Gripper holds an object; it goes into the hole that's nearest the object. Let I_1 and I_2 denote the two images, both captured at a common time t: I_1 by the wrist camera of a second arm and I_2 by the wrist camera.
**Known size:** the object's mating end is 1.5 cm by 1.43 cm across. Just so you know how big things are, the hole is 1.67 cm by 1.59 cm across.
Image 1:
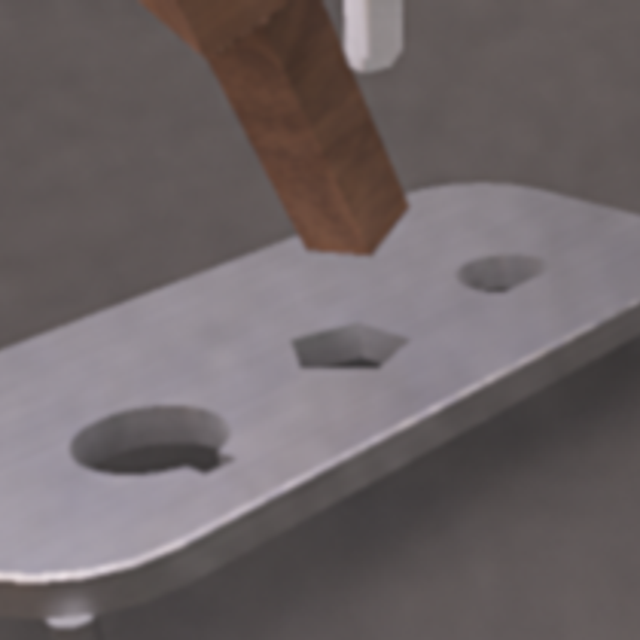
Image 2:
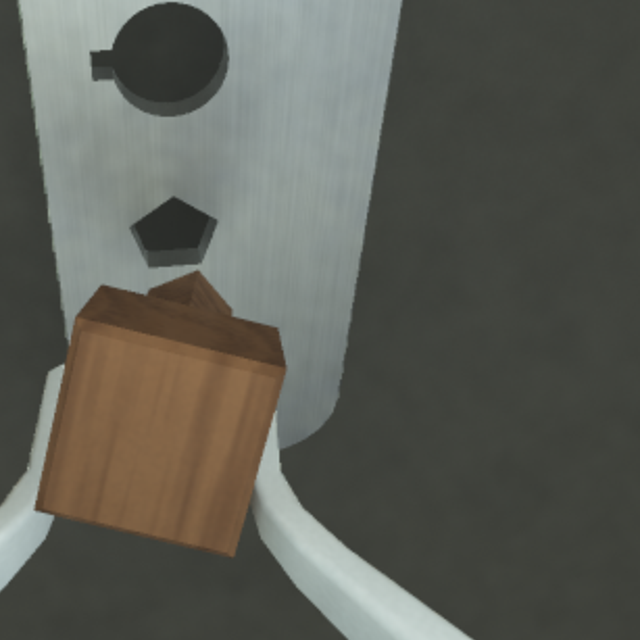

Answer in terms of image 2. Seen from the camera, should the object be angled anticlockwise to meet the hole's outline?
Yes
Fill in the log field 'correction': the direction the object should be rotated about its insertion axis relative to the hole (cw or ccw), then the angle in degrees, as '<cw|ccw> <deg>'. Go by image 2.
ccw 15
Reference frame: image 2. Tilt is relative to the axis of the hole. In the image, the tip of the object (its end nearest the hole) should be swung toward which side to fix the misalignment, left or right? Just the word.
left
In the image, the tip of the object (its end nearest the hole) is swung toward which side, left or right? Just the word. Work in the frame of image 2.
right
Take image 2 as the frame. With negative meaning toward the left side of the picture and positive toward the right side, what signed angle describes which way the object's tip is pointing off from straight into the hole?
+6°
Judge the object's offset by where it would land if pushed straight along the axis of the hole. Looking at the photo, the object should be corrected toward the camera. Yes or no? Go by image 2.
Yes
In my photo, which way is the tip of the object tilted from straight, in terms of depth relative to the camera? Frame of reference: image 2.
Away from the camera
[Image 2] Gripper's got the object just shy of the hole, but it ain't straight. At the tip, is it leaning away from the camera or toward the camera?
Away
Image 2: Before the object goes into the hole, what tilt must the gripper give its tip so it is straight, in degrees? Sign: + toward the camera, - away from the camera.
+28°
